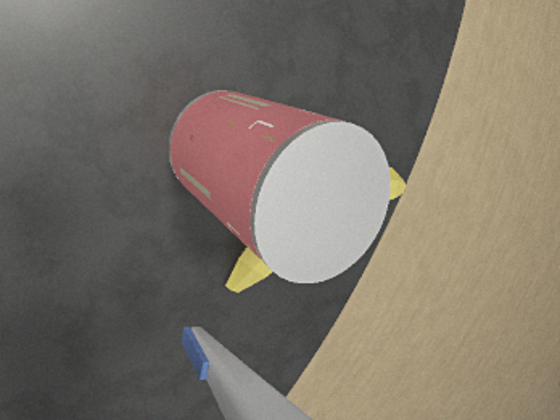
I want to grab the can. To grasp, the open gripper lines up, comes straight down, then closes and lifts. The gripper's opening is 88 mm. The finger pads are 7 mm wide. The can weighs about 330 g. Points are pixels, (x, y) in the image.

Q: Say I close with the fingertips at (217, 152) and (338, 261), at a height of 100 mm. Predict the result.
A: It's held firmly, and lifts cleanly.
